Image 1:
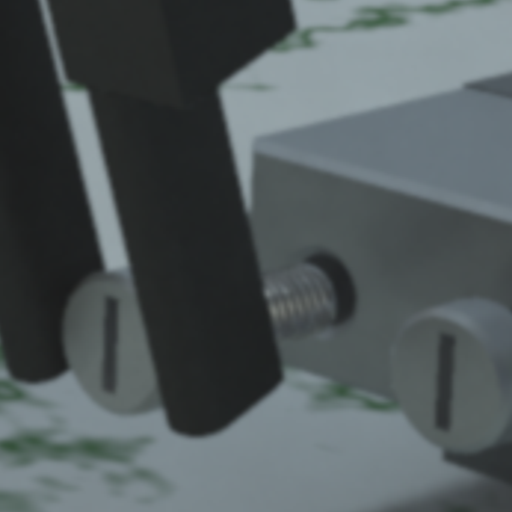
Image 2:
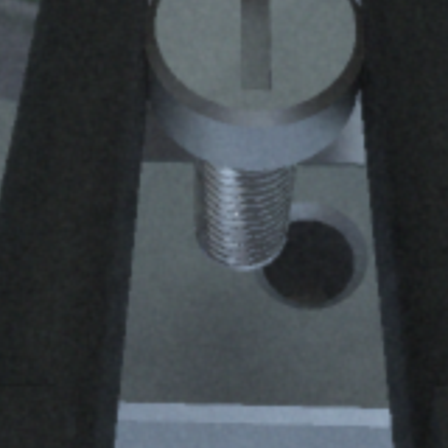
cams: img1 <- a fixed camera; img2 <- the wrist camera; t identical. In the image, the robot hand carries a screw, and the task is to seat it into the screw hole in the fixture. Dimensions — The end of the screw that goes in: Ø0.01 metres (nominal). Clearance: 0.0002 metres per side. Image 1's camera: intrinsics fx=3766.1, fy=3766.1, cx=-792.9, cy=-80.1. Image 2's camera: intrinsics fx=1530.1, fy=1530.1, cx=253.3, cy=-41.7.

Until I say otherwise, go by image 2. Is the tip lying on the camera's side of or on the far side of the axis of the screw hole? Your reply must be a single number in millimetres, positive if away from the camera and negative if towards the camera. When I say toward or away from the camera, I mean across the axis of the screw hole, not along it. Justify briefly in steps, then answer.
Image 2: tip at [241, 229], screw hole at [308, 255]
Image 1: tip at [309, 299], screw hole at [319, 292]
Let g be the gap along the axis, d the offset away from image 2's camera, and s the offset to the right in image 2
s ≈ -7.4 mm
In image 2 it looks 1.9 mm out along the axis: 0.46 g + 0.89 d + 0.04 s = 1.9
In image 1 it looks 1.5 mm out along the axis: 0.68 g + 0.35 d + 0.65 s = 1.5
Solving: g = 10.9 mm, d = -3.2 mm
=> -3.2

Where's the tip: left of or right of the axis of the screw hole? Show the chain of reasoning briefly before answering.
Tip at [241, 229], screw hole at [308, 255]
Gap along the axis ≈ 11.1 mm
Pushed straight in, it lands at [240, 278]
Its miss has a component of 67.2 px left
Scale that way ≈ 9.07 px/mm
Offset = 67.2 / 9.07 = 7.4 mm
=> Left
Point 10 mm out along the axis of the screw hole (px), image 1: [270, 305]
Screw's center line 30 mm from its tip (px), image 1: [150, 336]
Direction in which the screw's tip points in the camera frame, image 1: [0.85, -0.11, 0.52]
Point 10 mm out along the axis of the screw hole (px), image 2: [312, 210]
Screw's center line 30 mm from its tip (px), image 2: [252, 72]
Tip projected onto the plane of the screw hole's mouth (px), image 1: [364, 284]
